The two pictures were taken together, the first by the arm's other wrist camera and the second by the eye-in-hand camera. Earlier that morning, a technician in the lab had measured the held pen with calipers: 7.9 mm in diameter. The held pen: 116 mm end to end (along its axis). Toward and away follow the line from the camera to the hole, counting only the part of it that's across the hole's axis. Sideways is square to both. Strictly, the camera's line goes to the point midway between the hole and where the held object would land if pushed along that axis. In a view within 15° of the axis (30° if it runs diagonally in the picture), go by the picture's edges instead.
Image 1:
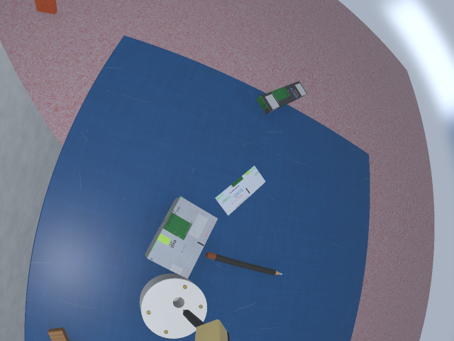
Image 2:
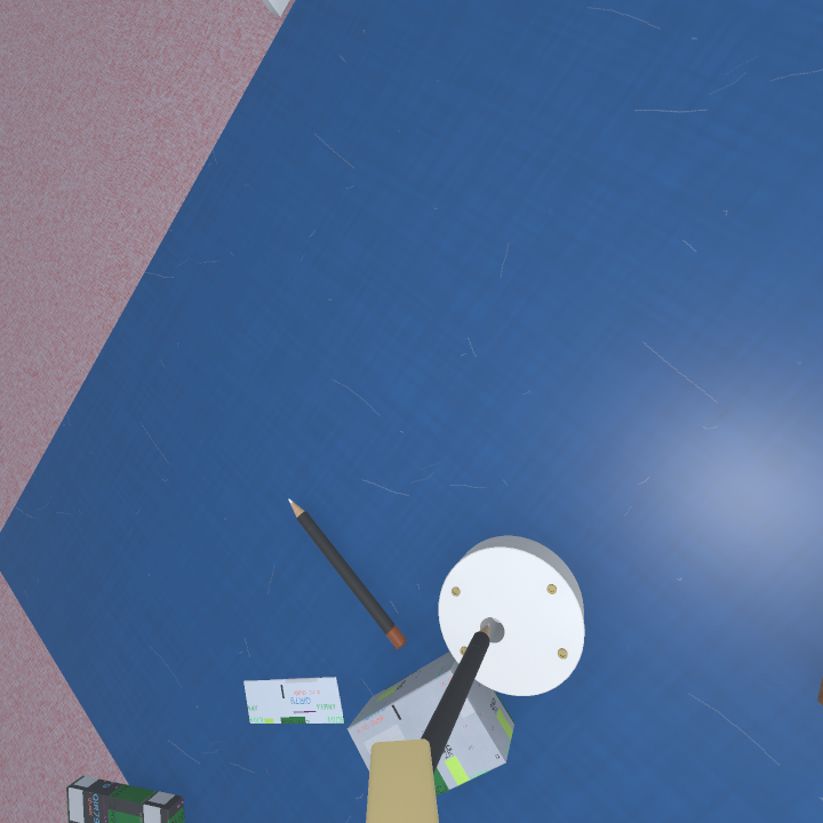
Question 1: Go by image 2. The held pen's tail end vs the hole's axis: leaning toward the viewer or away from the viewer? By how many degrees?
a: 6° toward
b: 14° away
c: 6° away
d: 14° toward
c

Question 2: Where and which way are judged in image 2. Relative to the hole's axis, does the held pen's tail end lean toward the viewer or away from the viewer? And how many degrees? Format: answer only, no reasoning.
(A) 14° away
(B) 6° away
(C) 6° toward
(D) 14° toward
B

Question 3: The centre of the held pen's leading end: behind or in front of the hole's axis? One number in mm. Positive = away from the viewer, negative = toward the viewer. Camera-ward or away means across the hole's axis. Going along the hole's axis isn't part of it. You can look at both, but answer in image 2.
-6.0

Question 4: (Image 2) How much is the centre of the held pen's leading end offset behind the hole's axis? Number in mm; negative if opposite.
-6.0

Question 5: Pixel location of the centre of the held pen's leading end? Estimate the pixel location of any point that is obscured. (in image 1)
(183, 310)

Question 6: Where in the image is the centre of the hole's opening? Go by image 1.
(178, 302)

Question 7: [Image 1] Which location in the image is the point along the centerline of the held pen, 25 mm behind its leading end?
(189, 316)

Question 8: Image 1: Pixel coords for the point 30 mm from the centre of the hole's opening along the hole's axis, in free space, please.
(185, 312)

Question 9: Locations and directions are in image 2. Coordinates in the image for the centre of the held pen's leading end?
(489, 623)

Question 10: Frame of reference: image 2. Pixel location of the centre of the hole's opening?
(492, 630)

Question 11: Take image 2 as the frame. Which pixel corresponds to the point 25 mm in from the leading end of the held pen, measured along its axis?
(475, 653)

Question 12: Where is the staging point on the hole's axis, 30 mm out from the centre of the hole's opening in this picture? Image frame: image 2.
(479, 659)

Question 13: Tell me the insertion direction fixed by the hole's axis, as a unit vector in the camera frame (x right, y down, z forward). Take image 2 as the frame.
[0.35, 0.04, 0.94]

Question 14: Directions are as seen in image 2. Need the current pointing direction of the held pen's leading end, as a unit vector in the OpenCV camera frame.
[0.39, -0.05, 0.92]

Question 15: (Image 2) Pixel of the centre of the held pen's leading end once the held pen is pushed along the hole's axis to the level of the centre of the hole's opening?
(492, 616)

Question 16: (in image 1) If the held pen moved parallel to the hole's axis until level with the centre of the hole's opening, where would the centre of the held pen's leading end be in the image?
(181, 307)

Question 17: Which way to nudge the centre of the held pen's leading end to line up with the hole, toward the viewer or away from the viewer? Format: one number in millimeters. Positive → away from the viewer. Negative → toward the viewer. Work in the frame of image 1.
-6.5

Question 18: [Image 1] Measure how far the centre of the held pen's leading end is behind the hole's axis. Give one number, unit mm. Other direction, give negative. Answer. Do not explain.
6.5
